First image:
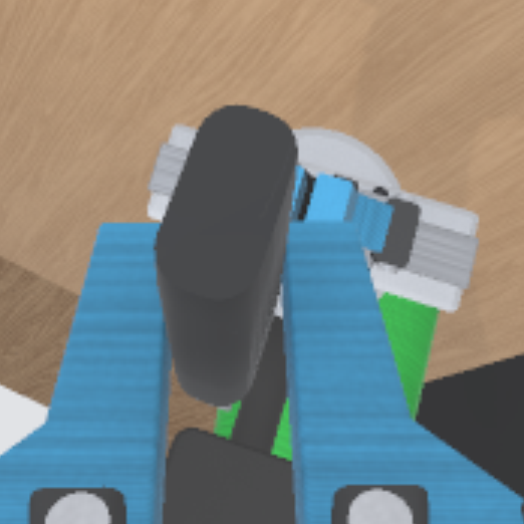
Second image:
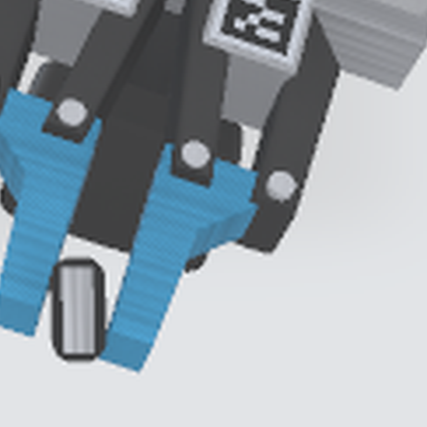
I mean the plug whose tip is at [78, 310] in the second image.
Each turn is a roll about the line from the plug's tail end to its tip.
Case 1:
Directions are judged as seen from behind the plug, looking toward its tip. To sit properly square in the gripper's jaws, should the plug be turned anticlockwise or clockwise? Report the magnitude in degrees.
19° anticlockwise

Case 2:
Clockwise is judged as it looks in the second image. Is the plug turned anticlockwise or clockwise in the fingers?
Anticlockwise

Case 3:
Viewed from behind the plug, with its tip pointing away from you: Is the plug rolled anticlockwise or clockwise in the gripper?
Clockwise

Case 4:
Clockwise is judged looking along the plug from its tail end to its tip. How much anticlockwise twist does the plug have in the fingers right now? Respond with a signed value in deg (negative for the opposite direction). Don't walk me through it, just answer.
-19
